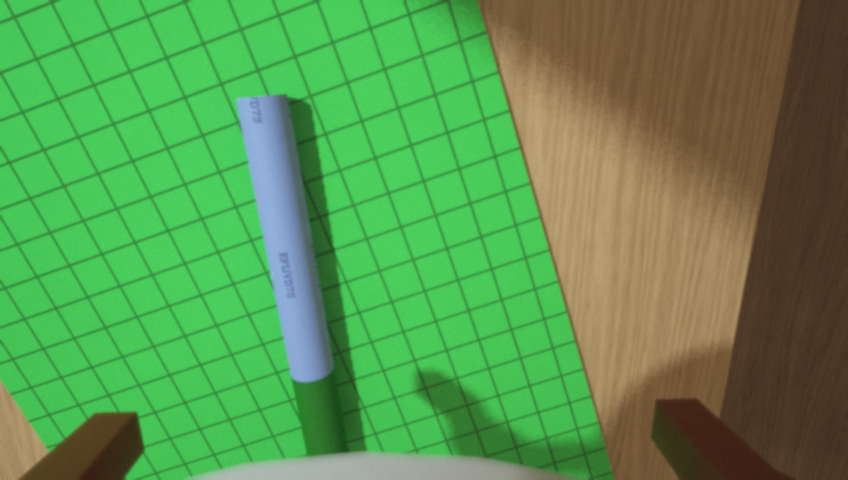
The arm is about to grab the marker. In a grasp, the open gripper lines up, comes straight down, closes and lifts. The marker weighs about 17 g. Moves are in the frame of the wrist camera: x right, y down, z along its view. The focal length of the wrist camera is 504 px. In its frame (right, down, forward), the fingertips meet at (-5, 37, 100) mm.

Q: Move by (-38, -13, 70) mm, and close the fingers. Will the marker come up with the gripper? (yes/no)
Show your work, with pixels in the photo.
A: Open fingertips: (144, 312) and (445, 306)
Their height above the table: 21 mm
Way in: clear.
Between the pads: nothing. They close 5 mm short of it.
Answer: no

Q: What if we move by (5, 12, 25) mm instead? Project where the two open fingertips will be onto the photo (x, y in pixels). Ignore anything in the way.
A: (218, 441) and (628, 431)

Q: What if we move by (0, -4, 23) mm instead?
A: (195, 377) and (609, 368)

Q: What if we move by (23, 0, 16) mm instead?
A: (282, 405) and (721, 394)
